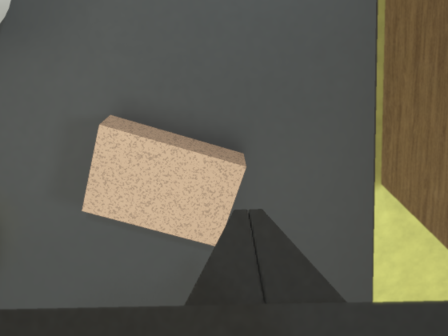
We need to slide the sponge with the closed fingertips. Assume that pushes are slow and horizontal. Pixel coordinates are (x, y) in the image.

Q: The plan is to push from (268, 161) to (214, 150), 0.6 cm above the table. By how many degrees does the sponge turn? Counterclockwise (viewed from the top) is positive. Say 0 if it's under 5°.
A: 15
